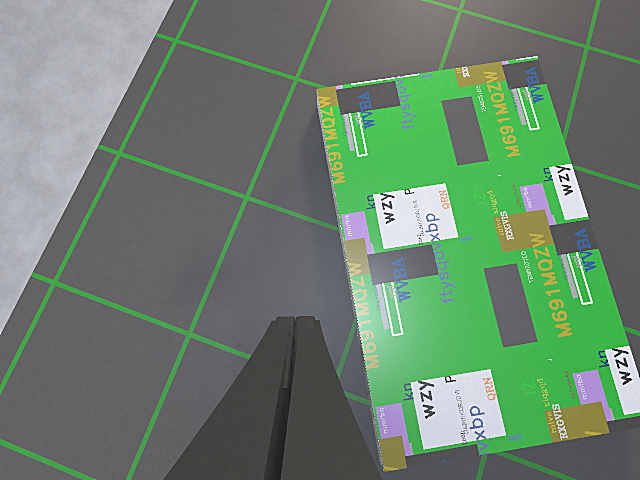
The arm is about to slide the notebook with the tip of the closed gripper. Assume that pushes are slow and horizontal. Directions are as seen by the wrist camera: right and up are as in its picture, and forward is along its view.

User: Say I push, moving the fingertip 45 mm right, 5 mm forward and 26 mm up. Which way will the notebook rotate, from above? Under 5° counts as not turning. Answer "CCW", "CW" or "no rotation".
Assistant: no rotation
